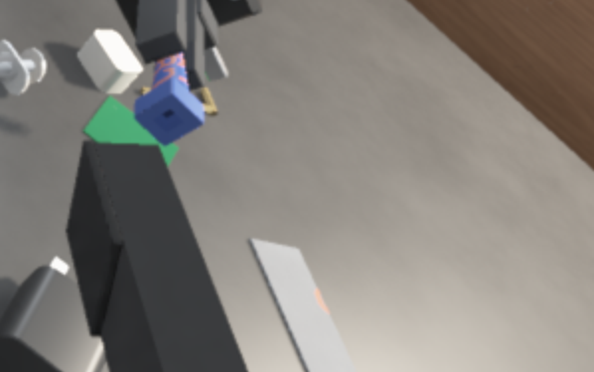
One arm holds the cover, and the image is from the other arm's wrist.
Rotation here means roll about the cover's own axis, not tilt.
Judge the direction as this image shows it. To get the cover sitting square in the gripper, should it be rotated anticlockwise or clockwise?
Clockwise
